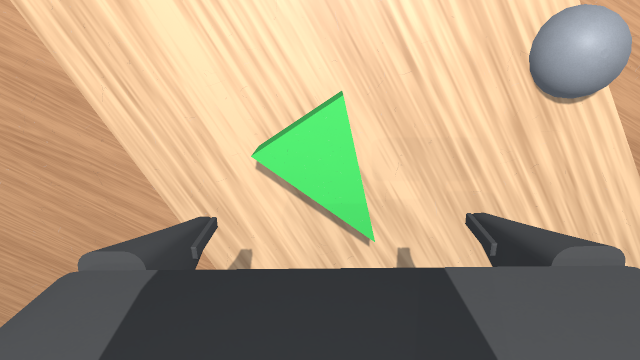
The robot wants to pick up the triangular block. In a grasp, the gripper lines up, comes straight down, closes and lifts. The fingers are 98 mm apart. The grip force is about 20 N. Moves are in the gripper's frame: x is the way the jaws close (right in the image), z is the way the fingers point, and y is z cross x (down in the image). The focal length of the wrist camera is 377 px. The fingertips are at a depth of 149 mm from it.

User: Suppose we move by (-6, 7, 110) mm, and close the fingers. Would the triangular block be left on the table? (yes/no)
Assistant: no
